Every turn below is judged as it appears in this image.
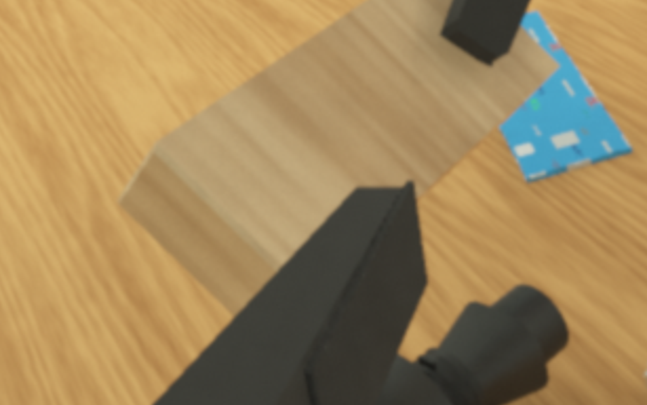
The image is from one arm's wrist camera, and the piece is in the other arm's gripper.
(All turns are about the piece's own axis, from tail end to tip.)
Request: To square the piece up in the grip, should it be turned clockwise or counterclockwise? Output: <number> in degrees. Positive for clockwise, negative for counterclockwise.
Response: +11
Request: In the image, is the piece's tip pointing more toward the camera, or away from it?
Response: toward
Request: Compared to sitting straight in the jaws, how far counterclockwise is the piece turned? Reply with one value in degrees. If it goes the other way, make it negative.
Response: +11
